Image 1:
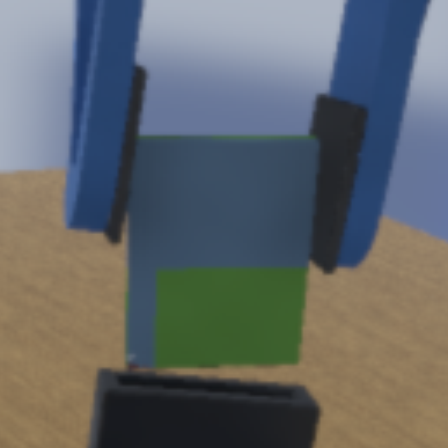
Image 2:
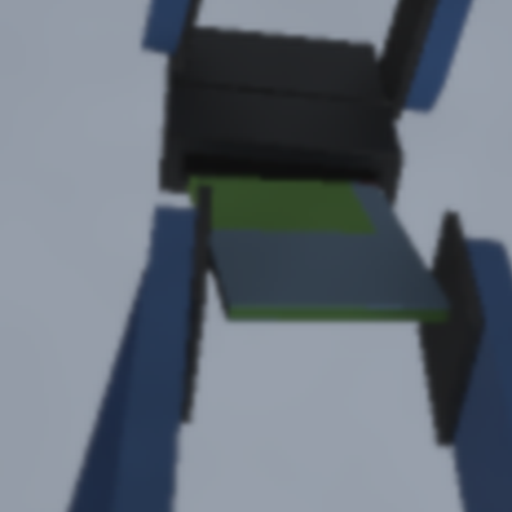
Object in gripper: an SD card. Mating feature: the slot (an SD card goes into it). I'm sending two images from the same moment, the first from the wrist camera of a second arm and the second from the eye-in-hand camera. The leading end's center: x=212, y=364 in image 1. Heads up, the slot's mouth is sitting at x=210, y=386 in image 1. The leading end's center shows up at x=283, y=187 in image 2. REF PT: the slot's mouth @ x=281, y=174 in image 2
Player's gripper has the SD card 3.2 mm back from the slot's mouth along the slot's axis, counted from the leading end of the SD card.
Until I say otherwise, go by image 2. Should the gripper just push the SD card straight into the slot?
No. Swing the SD card's back end 8 degrees left and 5 degrees away from the camera, pivoting on its leading end. Then push it straight in.

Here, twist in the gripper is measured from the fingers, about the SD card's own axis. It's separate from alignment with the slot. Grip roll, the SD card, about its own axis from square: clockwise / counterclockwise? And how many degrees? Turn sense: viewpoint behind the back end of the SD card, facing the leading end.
Counterclockwise, 1 degree
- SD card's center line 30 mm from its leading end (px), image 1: x=224, y=151
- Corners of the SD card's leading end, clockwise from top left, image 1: x=124, y=364, x=295, y=359, x=298, y=365, x=126, y=371
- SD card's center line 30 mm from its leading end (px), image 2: x=336, y=305
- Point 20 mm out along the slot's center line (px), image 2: x=289, y=261
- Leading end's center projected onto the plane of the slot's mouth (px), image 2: x=282, y=174
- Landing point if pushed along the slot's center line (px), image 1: x=209, y=386
